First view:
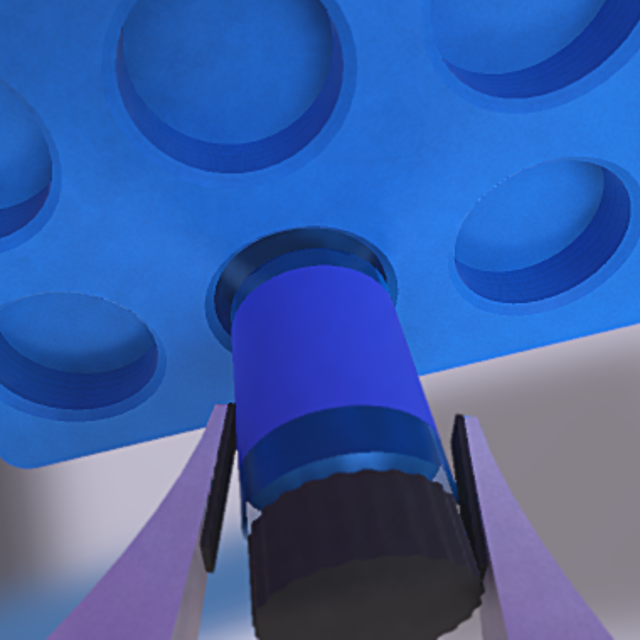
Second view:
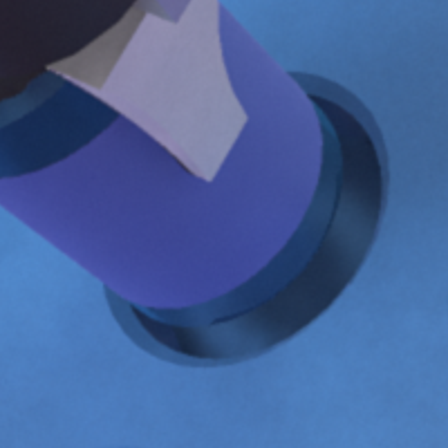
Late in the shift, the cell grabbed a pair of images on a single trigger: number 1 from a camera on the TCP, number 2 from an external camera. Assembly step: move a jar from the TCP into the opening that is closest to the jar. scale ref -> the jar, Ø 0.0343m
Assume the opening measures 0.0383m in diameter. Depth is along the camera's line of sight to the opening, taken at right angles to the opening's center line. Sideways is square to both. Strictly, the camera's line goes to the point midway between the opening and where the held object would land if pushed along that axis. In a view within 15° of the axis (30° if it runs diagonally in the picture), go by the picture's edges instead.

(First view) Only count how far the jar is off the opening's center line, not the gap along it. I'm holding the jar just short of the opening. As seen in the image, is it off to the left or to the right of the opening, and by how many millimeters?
To the right, 1.5 mm
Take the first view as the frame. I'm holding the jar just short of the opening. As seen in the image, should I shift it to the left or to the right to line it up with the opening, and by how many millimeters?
To the left, 1.5 mm
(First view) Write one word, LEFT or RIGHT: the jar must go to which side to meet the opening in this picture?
LEFT
